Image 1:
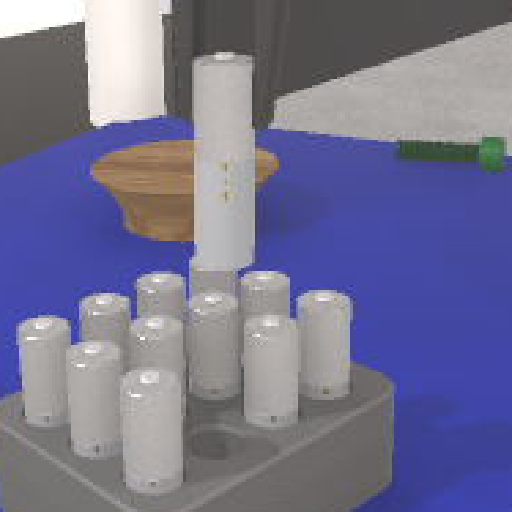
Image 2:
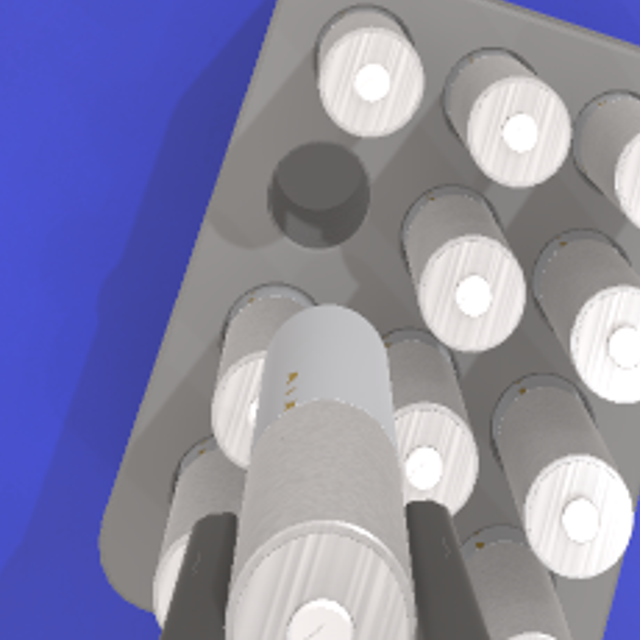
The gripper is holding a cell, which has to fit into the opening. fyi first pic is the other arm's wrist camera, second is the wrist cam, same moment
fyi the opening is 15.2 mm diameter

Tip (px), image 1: [224, 260]
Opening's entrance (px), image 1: [215, 442]
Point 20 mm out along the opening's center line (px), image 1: [213, 372]
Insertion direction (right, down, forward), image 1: [0.07, 0.94, 0.34]
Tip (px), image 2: [325, 371]
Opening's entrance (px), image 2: [320, 196]
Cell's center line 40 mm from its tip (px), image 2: [322, 558]
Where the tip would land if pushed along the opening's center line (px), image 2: [323, 254]
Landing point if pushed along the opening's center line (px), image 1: [227, 426]
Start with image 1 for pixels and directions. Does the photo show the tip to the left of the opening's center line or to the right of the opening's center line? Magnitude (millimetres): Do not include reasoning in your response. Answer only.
Right, 3 mm
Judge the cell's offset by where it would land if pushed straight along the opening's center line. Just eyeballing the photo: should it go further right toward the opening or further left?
It should go further left.
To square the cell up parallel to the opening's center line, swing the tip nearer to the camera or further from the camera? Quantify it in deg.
0°
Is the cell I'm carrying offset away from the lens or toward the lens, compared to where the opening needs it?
It's offset away from the lens.
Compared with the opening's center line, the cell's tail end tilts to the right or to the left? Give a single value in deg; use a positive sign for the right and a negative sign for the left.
1
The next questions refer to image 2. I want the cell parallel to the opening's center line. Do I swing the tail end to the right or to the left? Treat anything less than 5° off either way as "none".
none
